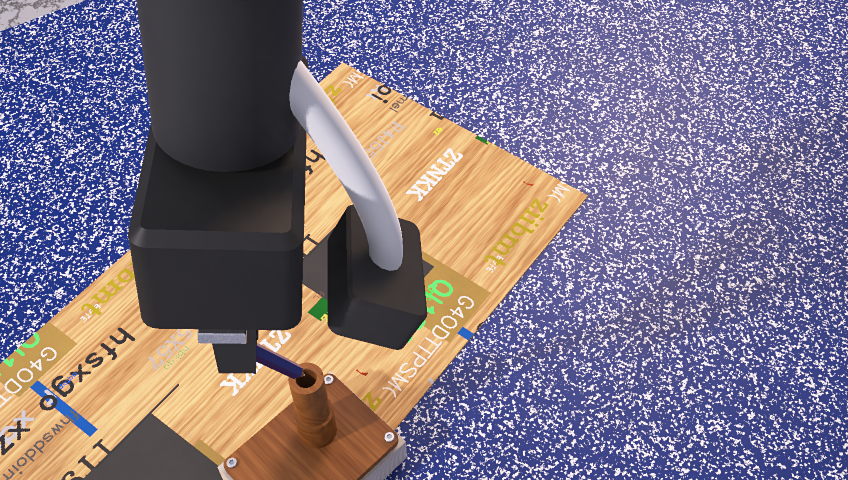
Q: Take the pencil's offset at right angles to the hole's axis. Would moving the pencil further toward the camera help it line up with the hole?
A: No
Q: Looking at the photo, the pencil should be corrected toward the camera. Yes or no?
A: No
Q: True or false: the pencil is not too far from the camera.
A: True
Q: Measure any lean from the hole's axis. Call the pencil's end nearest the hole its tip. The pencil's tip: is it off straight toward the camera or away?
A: Away, by 14°.
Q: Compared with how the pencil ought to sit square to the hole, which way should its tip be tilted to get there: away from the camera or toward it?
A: Toward it
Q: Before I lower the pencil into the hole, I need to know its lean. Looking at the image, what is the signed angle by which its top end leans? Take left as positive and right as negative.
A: 17°
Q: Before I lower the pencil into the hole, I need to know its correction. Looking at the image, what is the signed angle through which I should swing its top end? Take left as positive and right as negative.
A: -17°
